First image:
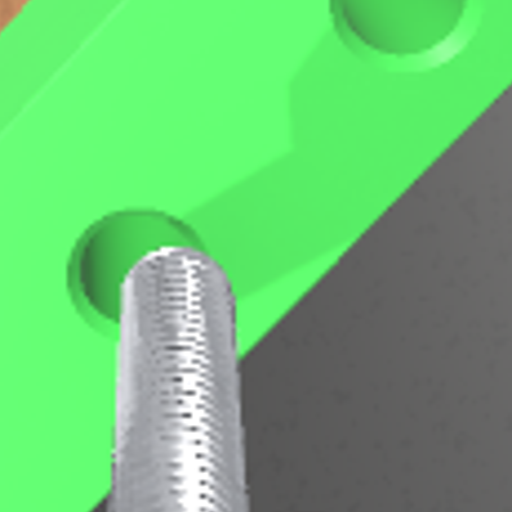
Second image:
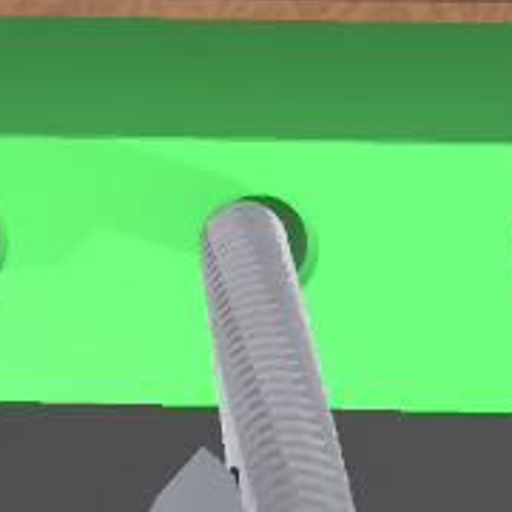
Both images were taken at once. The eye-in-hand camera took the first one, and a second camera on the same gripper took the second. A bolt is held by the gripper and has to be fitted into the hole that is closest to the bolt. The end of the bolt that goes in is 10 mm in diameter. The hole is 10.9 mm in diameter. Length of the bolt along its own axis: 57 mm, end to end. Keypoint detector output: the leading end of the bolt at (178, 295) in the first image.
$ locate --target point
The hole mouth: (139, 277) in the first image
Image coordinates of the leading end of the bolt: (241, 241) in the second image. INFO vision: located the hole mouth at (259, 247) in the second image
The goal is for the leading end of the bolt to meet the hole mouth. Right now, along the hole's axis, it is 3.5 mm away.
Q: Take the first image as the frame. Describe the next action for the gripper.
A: Swing the bolt's tail end 5 deg right, pivoting on its tip. Shift the bolt 3 mm left and 1 mm closer to the camera. Then push it straight in.
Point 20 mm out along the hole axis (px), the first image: (153, 383)
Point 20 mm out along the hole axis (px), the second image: (267, 358)
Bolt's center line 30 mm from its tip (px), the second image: (278, 433)
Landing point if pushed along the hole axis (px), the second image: (241, 225)
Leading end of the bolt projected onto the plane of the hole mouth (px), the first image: (175, 278)
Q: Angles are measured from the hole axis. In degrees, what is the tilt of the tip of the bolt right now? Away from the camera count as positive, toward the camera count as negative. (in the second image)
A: -2°
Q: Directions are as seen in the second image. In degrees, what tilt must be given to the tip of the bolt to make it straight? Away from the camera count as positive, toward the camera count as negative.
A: +2°
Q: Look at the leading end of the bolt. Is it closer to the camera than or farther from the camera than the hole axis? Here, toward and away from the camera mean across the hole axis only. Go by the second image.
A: Closer
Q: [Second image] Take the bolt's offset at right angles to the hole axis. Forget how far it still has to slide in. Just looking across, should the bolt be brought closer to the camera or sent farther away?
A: farther away
